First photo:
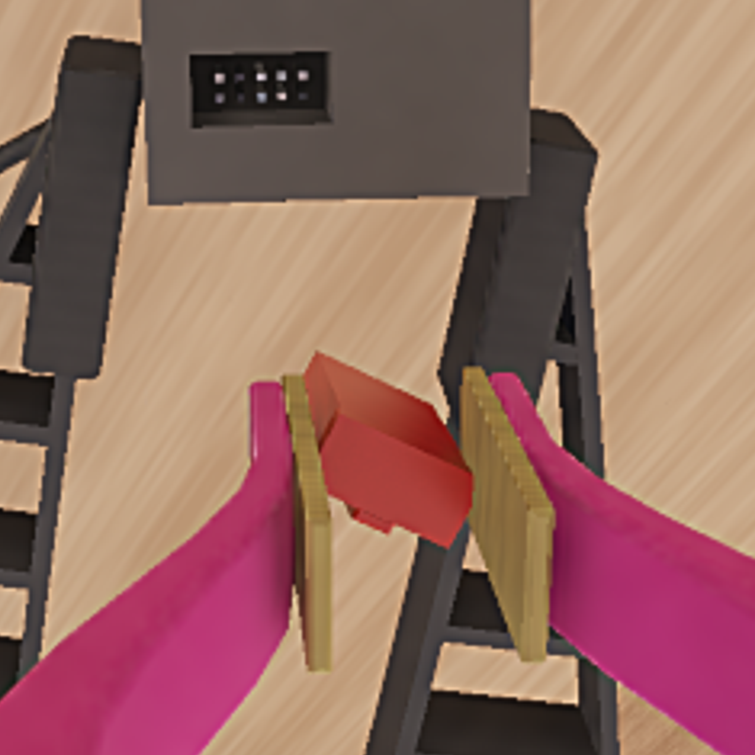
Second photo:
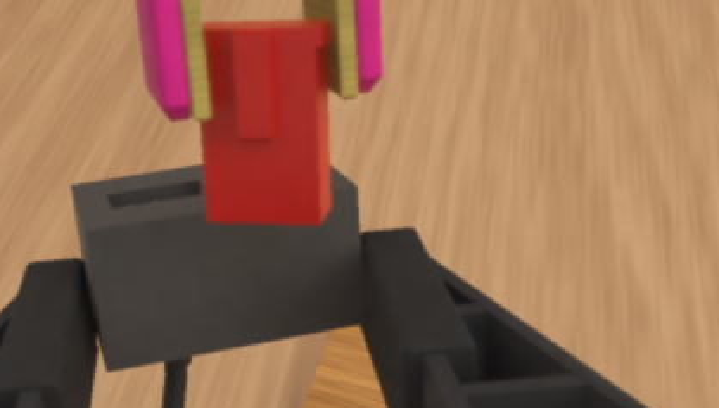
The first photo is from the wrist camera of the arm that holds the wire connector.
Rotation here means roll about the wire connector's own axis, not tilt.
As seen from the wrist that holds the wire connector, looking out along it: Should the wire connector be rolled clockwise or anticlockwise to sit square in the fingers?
anticlockwise
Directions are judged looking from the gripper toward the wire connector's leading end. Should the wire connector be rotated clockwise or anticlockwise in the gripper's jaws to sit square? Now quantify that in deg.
28 degrees anticlockwise
